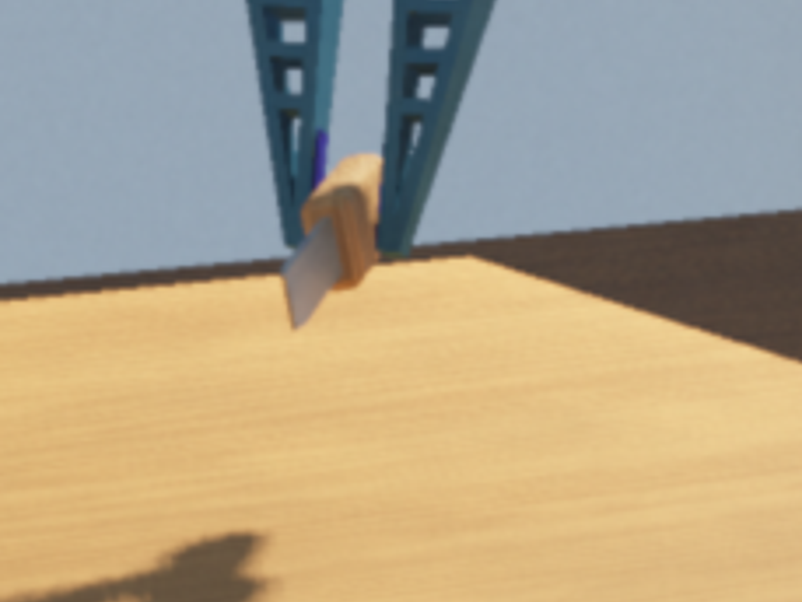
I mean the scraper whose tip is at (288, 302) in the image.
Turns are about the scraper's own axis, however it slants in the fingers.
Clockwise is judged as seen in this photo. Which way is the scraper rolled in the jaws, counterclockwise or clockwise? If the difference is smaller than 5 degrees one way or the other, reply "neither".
counterclockwise
